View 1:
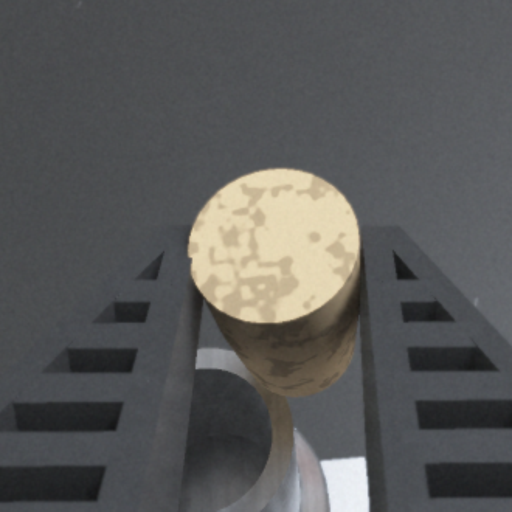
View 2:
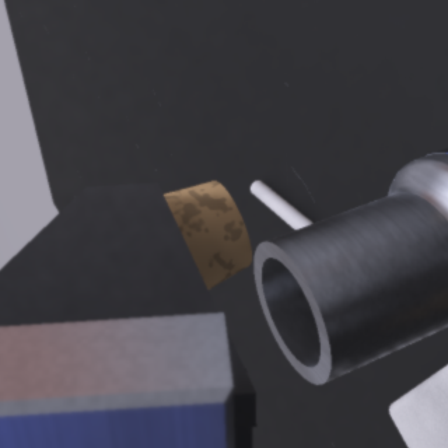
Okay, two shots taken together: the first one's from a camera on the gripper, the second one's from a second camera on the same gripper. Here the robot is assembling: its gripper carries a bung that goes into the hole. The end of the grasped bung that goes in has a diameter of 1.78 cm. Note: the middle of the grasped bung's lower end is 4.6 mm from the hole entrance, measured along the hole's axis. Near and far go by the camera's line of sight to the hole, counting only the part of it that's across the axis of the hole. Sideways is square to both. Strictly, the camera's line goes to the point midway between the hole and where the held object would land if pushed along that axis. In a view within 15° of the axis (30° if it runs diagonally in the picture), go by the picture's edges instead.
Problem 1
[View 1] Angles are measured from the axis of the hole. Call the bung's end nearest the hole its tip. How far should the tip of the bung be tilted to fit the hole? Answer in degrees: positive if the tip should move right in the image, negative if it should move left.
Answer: -4°

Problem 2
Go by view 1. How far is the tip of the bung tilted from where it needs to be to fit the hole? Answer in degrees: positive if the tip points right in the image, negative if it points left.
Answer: +4°

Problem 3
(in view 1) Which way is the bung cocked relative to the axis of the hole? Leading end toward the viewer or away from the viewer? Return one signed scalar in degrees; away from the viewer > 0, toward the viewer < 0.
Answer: -1

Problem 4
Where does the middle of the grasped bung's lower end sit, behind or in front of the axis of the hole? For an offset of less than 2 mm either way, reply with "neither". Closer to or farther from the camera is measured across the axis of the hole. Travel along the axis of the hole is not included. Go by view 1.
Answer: behind

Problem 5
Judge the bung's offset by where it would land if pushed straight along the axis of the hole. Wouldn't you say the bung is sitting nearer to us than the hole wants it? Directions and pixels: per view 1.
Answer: No
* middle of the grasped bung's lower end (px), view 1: (298, 340)
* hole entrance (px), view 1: (201, 437)
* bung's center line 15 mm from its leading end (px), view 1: (285, 288)
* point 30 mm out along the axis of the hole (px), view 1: (168, 340)
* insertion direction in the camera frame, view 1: [0.00, 0.65, 0.76]
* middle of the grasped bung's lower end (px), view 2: (229, 223)
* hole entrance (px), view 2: (289, 311)
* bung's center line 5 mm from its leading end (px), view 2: (202, 234)
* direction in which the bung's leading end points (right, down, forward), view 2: [0.91, -0.32, 0.27]
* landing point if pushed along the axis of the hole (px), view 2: (254, 214)
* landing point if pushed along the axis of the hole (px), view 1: (299, 354)

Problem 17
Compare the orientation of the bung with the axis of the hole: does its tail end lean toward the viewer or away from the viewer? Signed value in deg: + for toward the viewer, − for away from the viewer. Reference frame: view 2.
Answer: -3

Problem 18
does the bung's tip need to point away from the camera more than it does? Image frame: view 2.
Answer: yes
